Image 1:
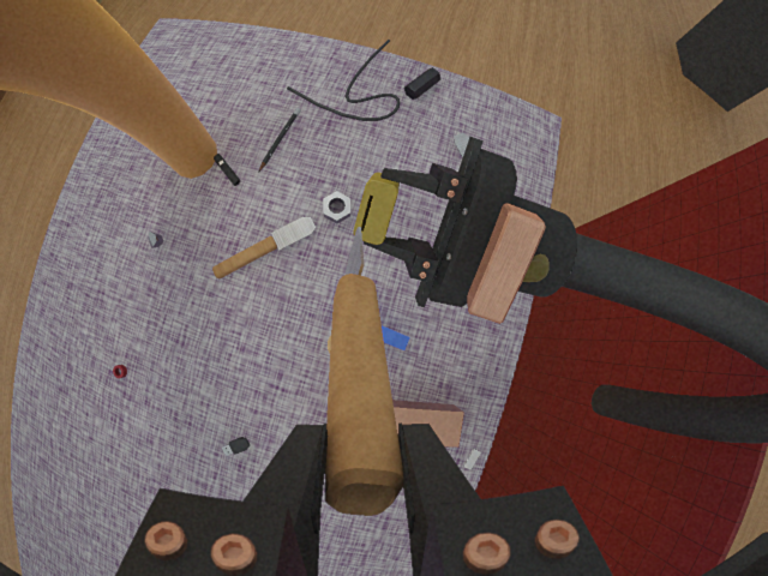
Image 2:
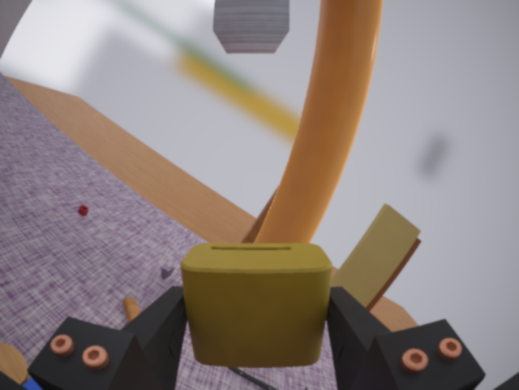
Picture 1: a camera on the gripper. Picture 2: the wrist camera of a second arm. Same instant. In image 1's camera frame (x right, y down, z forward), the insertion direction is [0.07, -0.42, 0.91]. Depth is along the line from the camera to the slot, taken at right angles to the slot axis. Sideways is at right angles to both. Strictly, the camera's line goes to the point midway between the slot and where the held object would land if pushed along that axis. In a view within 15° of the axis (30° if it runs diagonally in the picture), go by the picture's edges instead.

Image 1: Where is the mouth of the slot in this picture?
(366, 213)

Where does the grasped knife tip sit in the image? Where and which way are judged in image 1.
(353, 244)

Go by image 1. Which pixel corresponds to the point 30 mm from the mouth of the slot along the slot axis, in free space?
(360, 226)

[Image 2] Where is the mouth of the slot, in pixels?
(250, 248)

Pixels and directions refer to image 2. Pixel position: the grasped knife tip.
(250, 53)

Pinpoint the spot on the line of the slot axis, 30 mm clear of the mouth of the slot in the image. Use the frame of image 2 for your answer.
(250, 150)

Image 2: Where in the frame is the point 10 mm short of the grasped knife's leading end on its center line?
(251, 24)

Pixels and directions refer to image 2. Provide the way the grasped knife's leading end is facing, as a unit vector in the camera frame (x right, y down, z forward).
[-0.02, 0.96, 0.28]

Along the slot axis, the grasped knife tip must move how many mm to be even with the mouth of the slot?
60.3 mm

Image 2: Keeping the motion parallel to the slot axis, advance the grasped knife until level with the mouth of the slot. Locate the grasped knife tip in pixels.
(250, 248)

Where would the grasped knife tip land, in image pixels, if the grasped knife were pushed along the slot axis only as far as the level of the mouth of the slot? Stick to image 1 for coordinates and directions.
(366, 213)

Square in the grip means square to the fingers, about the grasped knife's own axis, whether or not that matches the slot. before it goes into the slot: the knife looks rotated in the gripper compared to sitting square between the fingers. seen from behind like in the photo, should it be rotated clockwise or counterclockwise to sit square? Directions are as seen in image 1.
counterclockwise

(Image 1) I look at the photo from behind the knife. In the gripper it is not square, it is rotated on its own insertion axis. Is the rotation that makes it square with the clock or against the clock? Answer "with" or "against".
against

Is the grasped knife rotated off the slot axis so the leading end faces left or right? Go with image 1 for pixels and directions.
left

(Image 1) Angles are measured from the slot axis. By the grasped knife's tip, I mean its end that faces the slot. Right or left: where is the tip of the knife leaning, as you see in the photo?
left
